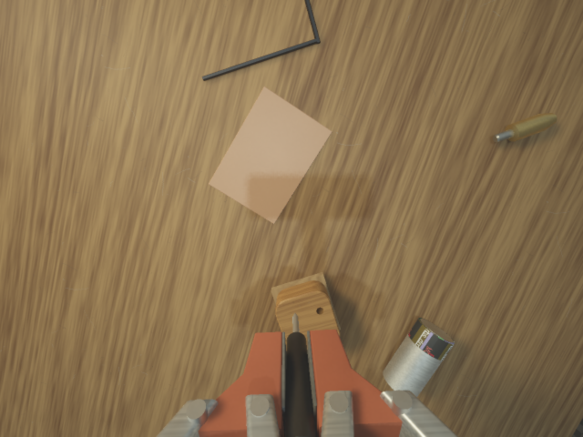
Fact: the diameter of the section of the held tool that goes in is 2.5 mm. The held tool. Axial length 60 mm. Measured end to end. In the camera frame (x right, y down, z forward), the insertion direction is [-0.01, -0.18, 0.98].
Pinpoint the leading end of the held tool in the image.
(295, 313)
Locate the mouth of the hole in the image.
(320, 311)
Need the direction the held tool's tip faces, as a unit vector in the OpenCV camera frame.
[-0.01, -0.18, 0.98]
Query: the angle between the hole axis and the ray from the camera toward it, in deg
30°
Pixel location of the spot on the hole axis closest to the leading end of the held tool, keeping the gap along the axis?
(333, 372)
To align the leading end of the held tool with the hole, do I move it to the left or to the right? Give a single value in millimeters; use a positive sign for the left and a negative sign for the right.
-13
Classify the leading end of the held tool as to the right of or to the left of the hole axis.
left
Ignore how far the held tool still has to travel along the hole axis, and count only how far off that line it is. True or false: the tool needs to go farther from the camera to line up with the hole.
True
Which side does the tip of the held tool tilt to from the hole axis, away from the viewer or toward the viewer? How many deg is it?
0°
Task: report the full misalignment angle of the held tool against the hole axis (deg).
0°
